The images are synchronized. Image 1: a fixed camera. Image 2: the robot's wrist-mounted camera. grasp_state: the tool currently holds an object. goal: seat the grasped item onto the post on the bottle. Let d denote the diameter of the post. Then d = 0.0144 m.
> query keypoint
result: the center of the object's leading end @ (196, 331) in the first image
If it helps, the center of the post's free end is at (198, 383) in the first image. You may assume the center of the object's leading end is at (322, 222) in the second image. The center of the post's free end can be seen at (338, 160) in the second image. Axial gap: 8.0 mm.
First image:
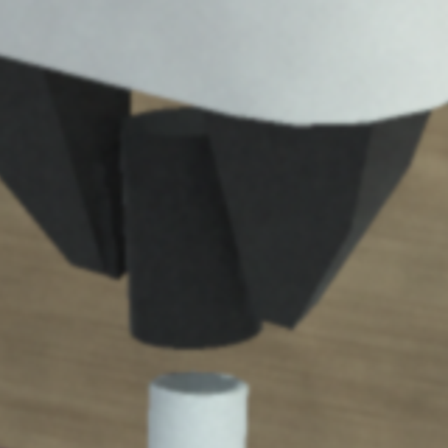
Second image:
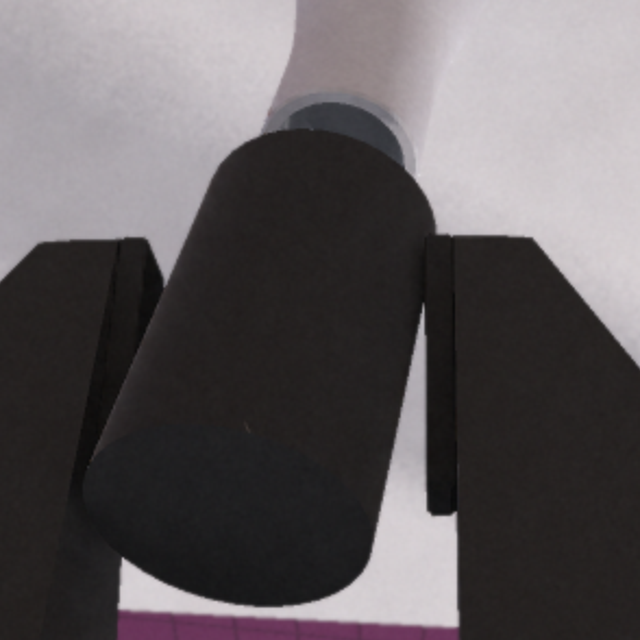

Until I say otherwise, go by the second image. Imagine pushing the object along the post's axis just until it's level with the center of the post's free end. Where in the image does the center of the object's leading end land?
(337, 169)
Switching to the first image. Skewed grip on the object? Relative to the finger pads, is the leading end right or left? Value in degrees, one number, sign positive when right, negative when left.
8
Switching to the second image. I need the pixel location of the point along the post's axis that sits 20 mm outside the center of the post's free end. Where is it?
(295, 303)
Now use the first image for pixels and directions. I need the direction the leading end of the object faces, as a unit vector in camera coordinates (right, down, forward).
[0.03, 0.95, 0.31]
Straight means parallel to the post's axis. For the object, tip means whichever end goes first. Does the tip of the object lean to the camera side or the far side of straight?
It leans to the far side, by 2°.
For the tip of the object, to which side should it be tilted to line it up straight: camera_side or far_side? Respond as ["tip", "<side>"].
["tip", "camera_side"]
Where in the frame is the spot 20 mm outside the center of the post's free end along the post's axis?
(202, 250)
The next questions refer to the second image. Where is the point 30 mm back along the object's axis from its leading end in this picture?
(232, 507)
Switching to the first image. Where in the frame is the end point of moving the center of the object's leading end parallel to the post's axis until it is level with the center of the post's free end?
(194, 384)
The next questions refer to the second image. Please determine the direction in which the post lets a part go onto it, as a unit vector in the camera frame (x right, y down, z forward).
[0.09, -0.63, 0.77]
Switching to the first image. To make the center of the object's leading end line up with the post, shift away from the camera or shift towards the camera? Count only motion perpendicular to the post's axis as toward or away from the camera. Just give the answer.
away
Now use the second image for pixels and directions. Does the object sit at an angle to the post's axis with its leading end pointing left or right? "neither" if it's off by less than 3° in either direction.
neither
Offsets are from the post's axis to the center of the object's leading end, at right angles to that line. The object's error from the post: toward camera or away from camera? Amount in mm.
Away from camera, 0.9 mm.
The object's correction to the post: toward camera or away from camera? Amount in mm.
Toward camera, 0.9 mm.
